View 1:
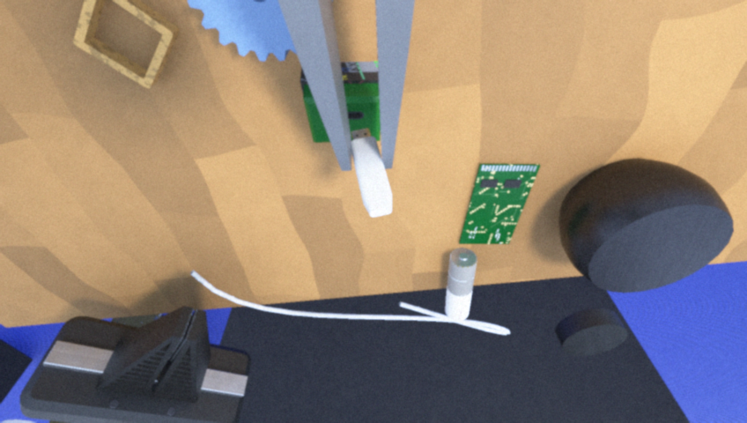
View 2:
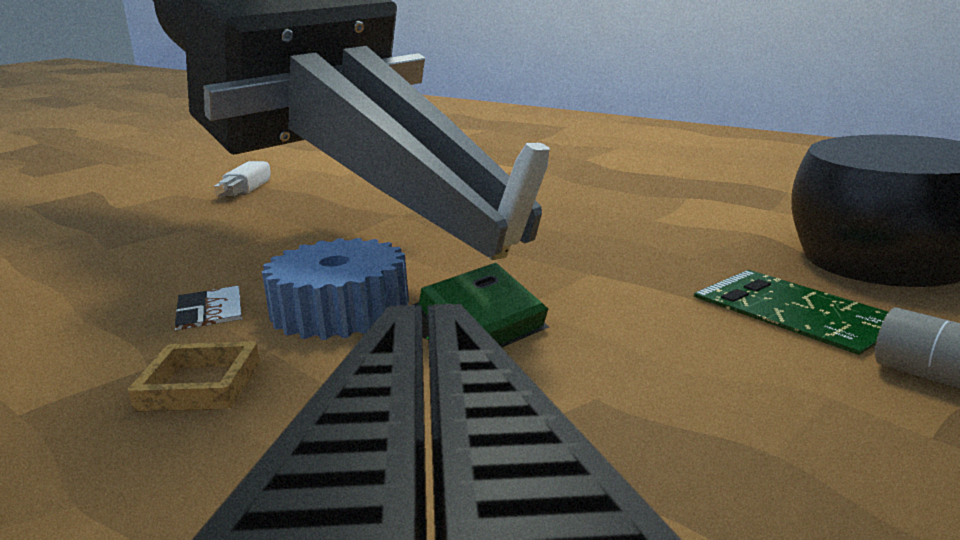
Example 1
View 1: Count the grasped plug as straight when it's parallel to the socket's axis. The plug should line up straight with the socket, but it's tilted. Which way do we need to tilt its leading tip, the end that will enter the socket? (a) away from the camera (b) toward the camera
b
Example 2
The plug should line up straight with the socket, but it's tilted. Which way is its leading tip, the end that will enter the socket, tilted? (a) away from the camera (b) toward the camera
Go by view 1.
a
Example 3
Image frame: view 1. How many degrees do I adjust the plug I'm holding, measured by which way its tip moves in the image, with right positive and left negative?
10.6°
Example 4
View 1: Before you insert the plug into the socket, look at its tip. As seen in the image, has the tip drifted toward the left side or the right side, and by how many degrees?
The left side, 10.6 degrees
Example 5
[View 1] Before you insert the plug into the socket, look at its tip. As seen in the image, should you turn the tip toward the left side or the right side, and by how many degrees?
The right side, 10.6 degrees
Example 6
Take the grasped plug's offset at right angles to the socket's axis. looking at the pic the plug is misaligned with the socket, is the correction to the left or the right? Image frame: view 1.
to the left
